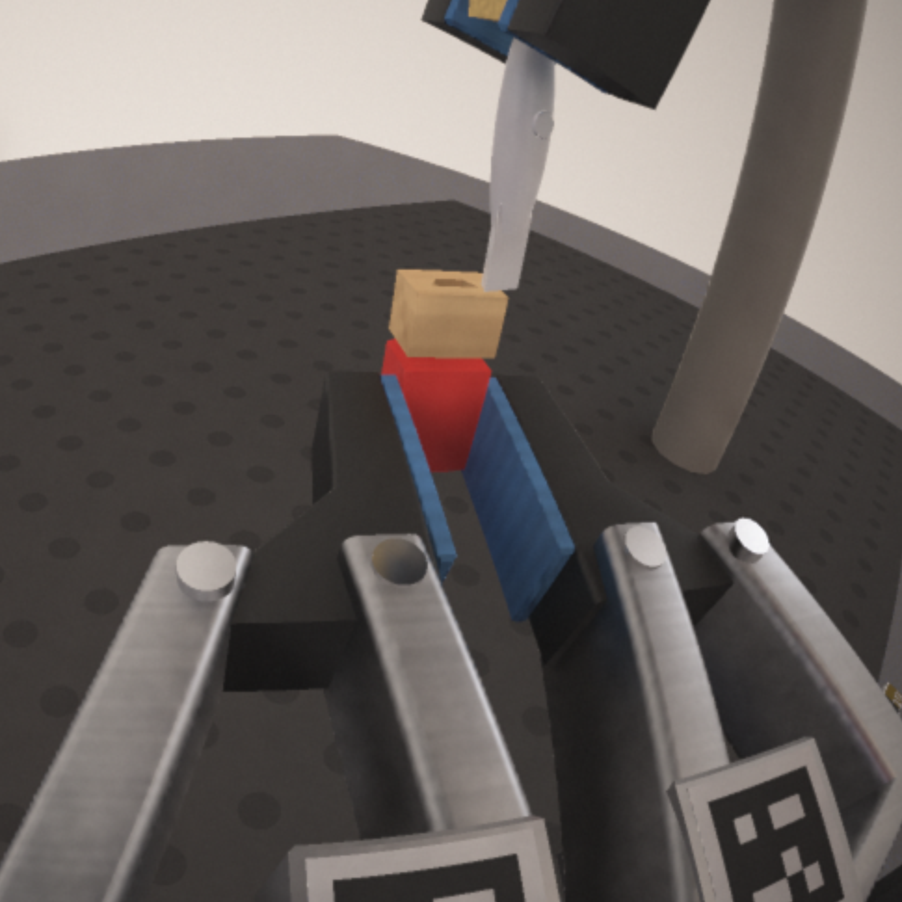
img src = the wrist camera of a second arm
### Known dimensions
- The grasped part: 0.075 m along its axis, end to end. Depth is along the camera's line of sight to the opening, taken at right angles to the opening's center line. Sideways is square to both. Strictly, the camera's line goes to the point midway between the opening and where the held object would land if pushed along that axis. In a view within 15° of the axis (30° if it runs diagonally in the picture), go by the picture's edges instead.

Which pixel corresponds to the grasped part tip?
(496, 287)

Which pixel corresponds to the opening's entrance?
(452, 282)

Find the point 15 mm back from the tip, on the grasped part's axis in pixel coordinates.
(521, 143)

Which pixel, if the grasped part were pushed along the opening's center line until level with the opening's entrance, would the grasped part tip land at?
(493, 300)

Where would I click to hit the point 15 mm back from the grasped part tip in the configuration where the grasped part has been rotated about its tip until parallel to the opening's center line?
(521, 143)

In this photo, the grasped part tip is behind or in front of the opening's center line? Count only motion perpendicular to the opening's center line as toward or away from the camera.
in front

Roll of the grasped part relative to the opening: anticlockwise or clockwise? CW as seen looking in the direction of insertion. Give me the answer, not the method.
anticlockwise

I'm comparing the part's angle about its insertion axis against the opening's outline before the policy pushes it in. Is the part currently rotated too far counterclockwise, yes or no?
Yes.

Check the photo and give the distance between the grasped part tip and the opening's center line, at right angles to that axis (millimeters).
5.2
